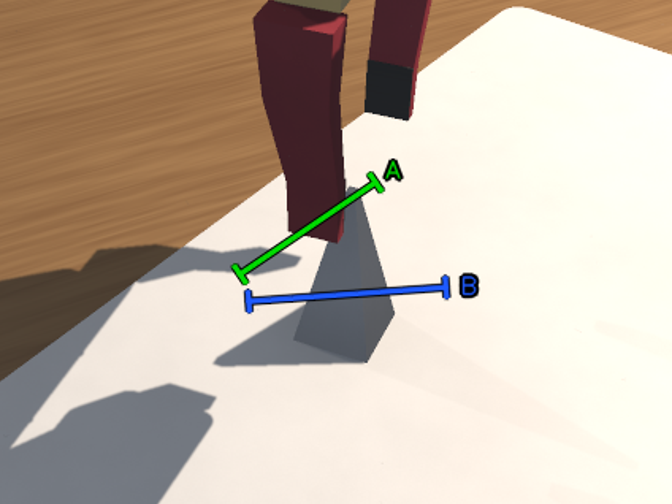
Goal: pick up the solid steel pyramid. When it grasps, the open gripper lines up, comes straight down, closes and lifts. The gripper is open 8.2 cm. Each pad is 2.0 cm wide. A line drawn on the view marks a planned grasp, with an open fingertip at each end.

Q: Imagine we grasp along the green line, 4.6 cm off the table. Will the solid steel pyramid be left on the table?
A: Yes
